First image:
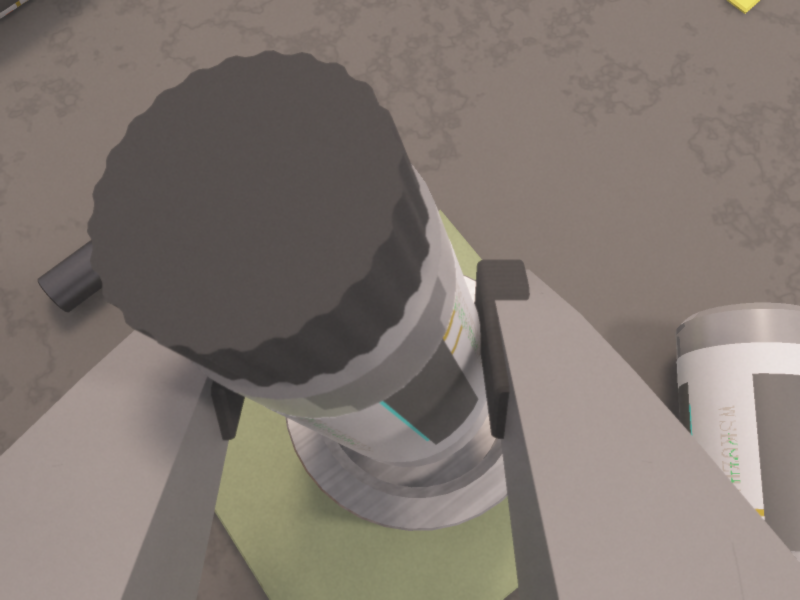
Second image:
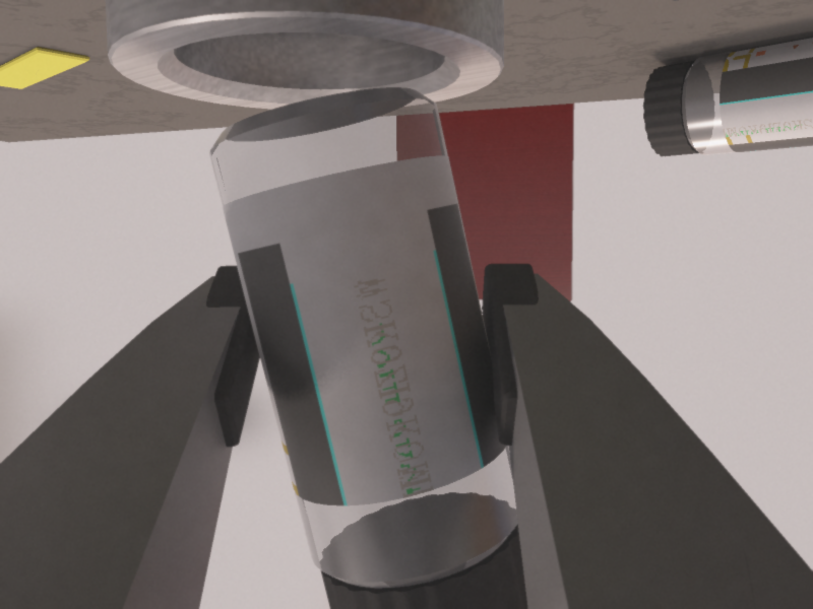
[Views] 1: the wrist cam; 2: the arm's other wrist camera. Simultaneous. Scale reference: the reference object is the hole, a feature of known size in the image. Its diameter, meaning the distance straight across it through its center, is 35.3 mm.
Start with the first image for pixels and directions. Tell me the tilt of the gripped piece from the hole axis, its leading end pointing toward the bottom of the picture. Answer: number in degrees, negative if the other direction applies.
2

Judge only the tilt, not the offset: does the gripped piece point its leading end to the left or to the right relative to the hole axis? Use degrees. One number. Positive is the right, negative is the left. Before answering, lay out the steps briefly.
Leading end at (411, 381)
50 mm back along its center line: (323, 283)
If it were straight, that would be at (413, 292)
The difference has a component of 91.5 px to the left
At about 8.66 px/mm, that's 91.5 / 8.66 = 10.6 mm
Its back end leans asin(10.6 / 50) = 12° that way, so its leading end points to the right
Answer: 12

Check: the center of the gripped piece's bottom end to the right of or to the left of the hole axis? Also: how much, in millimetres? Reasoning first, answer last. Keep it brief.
Leading end at (411, 381), hole at (416, 390)
Gap along the axis ≈ 5.2 mm
Pushed straight in, it lands at (411, 386)
Its miss has a component of 4.9 px to the left
Scale that way ≈ 5.29 px/mm
Offset = 4.9 / 5.29 = 0.9 mm
Answer: 0.9 mm left

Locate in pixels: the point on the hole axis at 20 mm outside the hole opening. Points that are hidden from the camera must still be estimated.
(418, 366)

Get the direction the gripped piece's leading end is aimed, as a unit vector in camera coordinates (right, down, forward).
[0.22, 0.34, 0.91]

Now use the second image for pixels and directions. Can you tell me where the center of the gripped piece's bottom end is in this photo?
(321, 116)

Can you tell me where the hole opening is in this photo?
(312, 76)

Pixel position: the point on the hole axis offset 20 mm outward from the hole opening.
(315, 226)

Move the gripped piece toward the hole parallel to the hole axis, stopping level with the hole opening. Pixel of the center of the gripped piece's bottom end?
(320, 77)

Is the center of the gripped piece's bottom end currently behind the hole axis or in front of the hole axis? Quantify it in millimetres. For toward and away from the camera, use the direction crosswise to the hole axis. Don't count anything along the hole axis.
0.5 mm behind
